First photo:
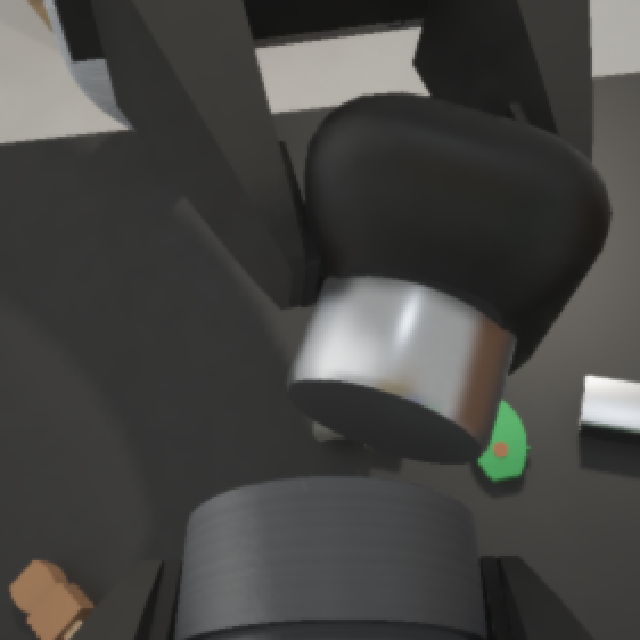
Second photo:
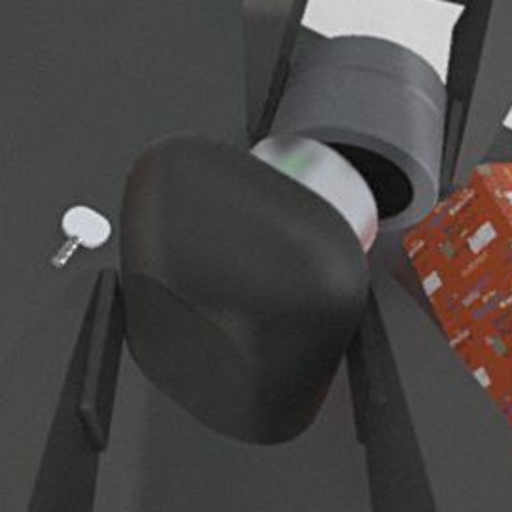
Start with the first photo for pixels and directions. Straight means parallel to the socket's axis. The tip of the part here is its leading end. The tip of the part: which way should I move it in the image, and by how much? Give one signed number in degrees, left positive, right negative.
-19°
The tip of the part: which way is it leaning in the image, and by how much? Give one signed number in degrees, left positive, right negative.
19°
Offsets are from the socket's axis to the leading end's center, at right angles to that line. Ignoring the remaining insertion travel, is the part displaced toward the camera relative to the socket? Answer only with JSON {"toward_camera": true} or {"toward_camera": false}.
{"toward_camera": true}
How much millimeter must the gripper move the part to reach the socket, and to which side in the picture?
6.9 mm to the left
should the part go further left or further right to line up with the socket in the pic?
further left
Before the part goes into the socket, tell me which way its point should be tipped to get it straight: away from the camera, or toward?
Toward
